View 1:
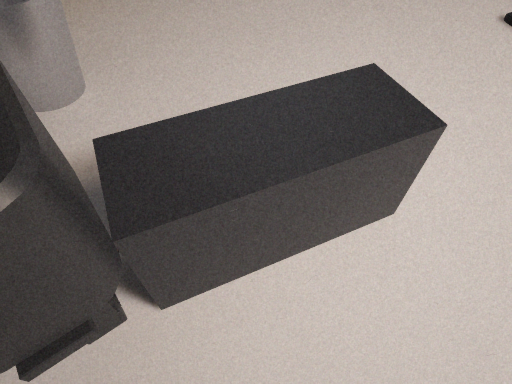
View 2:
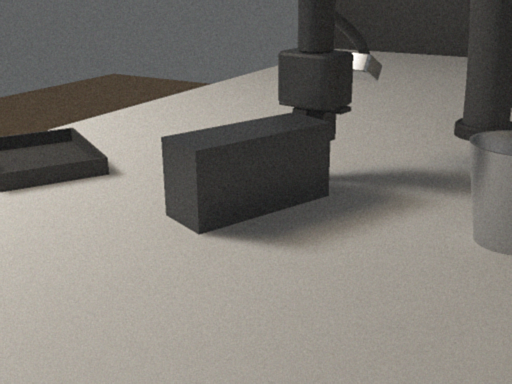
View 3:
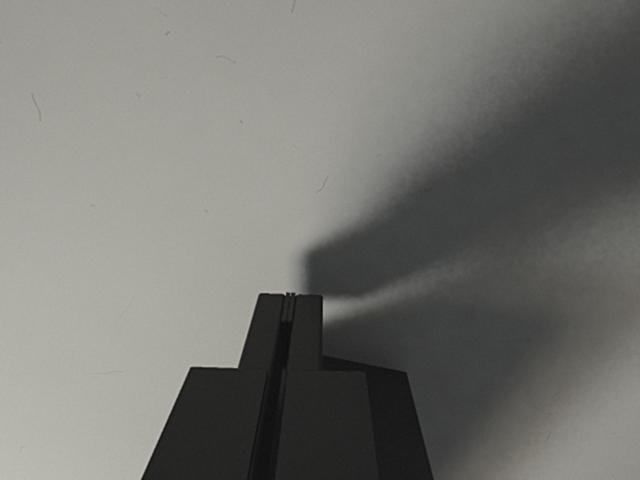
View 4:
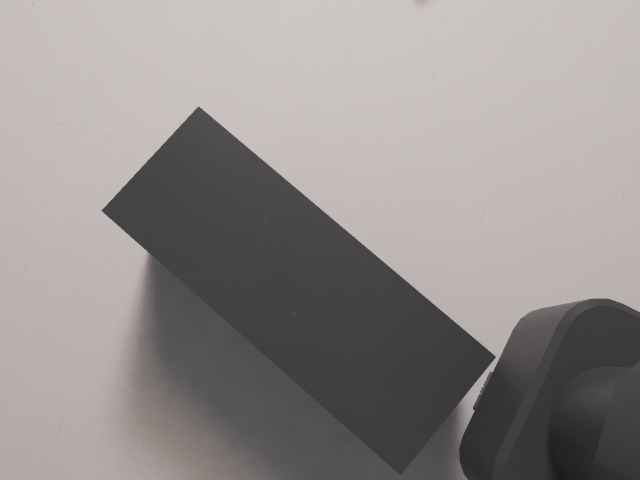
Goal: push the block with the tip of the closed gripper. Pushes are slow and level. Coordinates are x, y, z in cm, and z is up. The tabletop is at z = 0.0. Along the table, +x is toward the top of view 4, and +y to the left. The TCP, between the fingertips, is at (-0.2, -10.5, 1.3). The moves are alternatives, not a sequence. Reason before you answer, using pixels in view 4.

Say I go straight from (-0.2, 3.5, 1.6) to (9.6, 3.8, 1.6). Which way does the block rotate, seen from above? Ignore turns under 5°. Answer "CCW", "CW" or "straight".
Center of mass: (298, 290)
Path: (236, 400) to (235, 218)
Looking along the push, its line passes 3.5 cm left of the center of mass.
Pushing on the left turns it clockwise.
Answer: CW

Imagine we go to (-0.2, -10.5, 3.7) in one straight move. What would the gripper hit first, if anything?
Path of the gripper's tip: (499, 399) to (512, 403)
Height above the table: 1.3 cm to 3.7 cm
Nothing is in the way.
Answer: Nothing
